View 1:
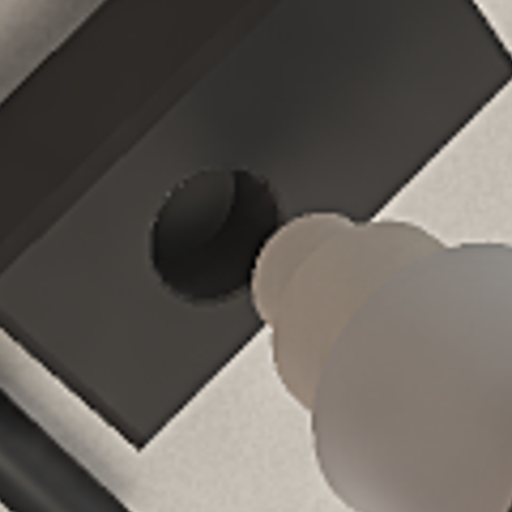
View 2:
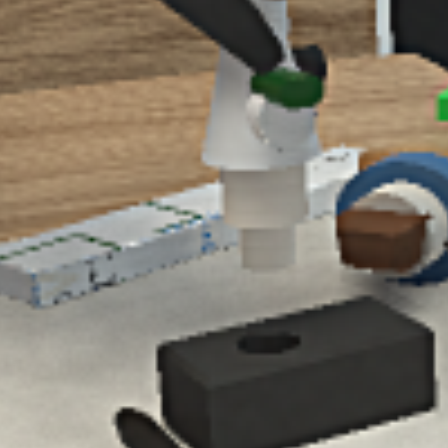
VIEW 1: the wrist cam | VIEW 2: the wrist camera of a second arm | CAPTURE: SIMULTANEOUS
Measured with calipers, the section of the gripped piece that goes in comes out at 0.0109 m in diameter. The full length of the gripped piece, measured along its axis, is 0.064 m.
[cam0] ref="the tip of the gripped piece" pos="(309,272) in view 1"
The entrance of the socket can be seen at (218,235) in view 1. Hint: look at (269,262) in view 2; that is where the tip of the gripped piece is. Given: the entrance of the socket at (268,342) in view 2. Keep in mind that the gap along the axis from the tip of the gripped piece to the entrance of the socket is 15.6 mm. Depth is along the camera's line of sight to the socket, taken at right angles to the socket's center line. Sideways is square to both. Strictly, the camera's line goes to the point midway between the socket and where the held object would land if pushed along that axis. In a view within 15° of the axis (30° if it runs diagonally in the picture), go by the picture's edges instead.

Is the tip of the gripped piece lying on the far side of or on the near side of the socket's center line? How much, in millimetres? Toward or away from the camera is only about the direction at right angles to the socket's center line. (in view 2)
far side, 3 mm
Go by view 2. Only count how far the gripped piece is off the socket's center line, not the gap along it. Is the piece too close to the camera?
No.
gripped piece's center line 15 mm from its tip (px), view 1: (403,349)
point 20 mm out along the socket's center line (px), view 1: (329,329)
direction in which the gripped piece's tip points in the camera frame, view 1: [-0.57, -0.45, 0.69]
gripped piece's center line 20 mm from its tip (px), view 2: (262,164)
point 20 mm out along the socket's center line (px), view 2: (261,245)
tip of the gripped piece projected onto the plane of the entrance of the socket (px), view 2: (273,336)
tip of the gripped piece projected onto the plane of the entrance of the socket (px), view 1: (224,203)
